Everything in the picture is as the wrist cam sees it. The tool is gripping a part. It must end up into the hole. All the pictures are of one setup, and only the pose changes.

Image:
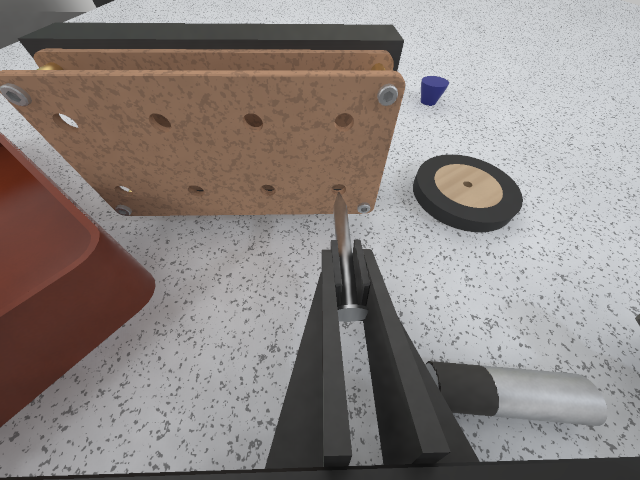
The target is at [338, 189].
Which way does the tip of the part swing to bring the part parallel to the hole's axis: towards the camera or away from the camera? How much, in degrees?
0°

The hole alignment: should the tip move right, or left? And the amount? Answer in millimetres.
0.0 mm

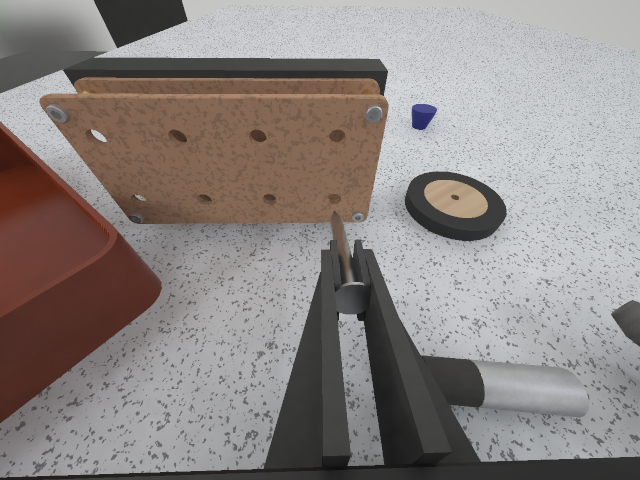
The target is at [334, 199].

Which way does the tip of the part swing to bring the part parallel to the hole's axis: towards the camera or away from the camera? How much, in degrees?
14° towards

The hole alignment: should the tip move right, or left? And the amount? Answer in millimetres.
0.3 mm right

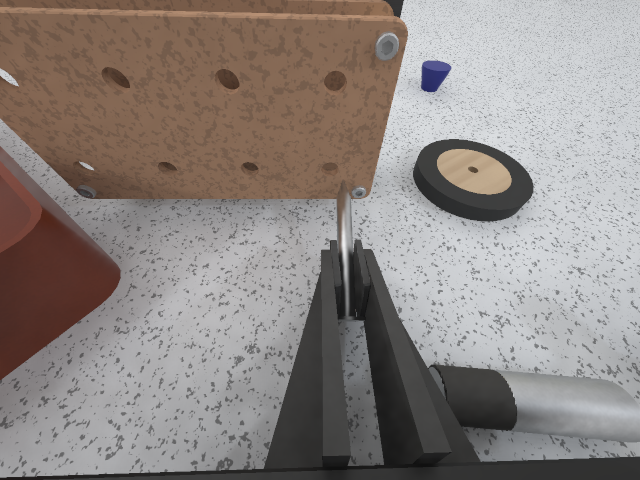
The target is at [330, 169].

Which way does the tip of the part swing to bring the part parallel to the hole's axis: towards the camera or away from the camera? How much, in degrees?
15° away

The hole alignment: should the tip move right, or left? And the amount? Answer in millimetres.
4.9 mm left

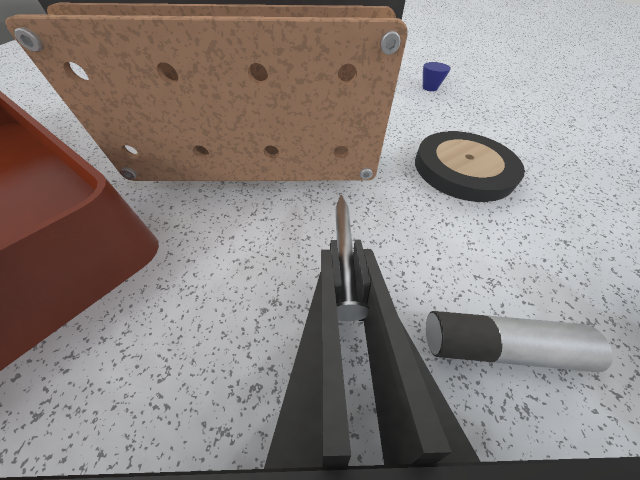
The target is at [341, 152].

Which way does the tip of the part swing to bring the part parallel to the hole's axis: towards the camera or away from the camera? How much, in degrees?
2° towards

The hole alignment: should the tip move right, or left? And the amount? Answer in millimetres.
1.9 mm right

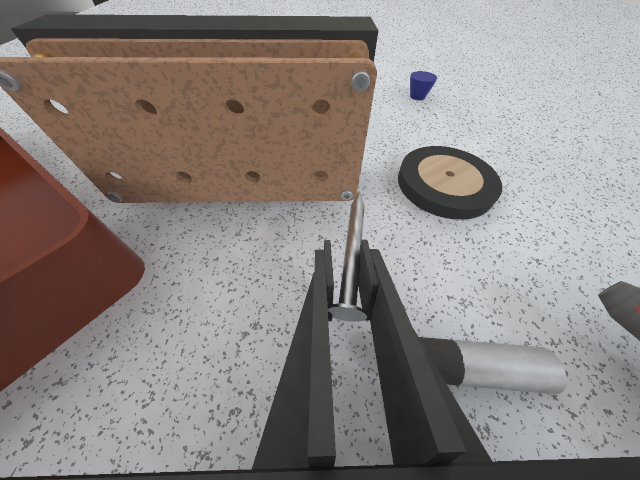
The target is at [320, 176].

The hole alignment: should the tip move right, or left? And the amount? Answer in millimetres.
16.7 mm left

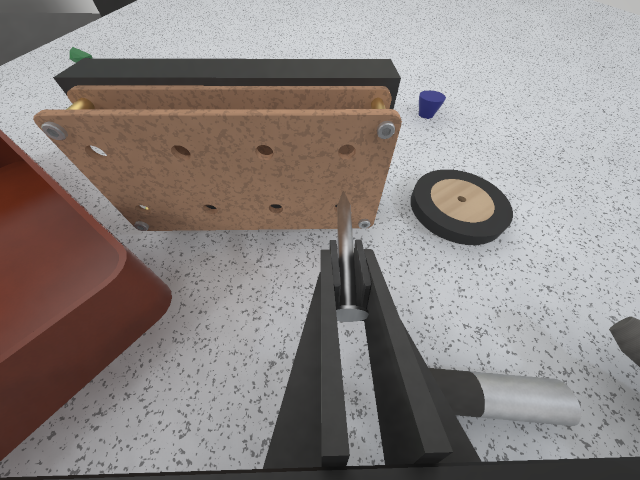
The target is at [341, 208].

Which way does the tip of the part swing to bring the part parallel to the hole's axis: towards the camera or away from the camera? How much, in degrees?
0°

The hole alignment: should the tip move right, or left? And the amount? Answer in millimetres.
1.9 mm left
